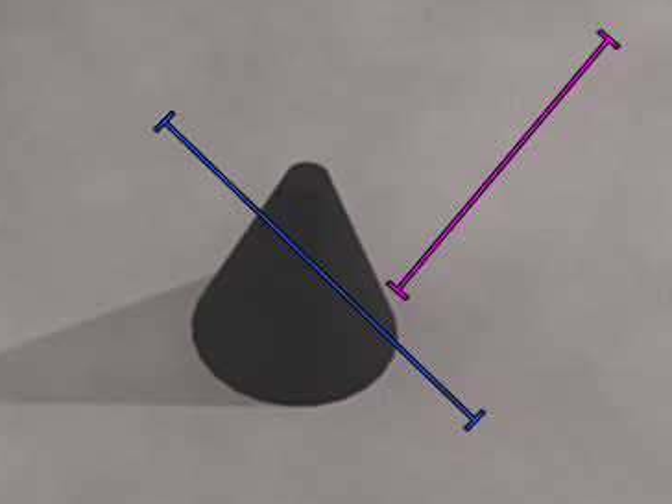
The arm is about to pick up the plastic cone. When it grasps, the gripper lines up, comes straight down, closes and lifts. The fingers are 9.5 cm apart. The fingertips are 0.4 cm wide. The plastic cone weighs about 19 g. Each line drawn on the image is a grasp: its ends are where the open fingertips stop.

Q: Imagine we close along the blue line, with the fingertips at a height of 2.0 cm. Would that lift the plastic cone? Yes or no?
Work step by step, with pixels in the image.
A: Open fingertips: (164, 121) and (474, 420)
Way in: clear.
The fingers overlap it by 2.0 cm from their tips.
Width at the pads: 2.3 cm
Once gripped, the pads press on it about 20° from head-on.
Weight: about 19 g
Center of mass: (298, 284), 0.1 cm horizontally from the middle of where it's gripped
The pads can hold that.
Answer: Yes
